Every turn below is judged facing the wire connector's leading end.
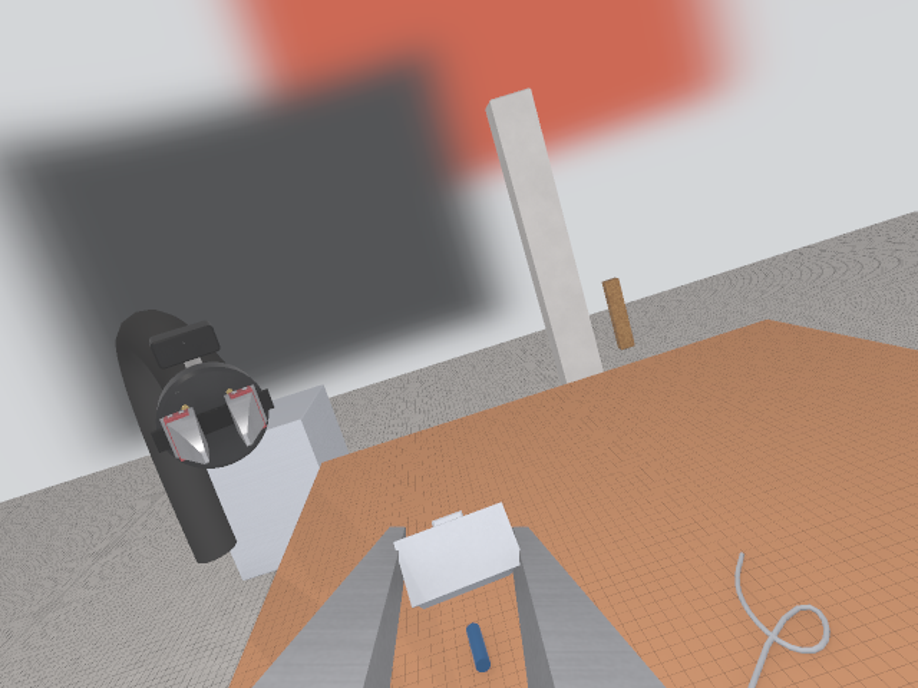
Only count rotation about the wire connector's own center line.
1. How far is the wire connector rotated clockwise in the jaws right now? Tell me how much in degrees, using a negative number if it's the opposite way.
20
